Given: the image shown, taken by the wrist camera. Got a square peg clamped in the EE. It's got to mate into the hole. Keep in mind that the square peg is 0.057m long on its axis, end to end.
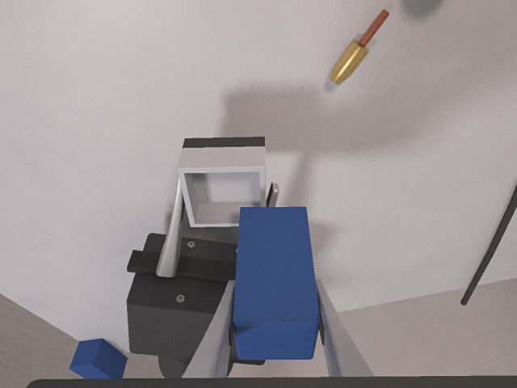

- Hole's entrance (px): (225, 199)
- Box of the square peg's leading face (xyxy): [243, 206, 303, 244]
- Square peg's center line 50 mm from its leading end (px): (275, 324)
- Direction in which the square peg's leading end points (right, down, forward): [0.01, -0.68, 0.73]
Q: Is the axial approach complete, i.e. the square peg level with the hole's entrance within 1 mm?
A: No
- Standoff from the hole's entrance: 8.4 mm
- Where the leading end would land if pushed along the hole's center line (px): (272, 214)
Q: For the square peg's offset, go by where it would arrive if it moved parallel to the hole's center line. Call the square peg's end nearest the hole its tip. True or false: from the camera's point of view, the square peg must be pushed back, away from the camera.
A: False
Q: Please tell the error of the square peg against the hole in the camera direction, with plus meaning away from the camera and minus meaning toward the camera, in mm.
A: +9.3 mm
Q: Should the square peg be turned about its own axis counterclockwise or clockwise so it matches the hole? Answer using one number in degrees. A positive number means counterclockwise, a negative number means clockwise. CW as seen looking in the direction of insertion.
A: 0
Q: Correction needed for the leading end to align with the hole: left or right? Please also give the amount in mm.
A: Left, 23.7 mm
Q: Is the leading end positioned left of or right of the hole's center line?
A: Right
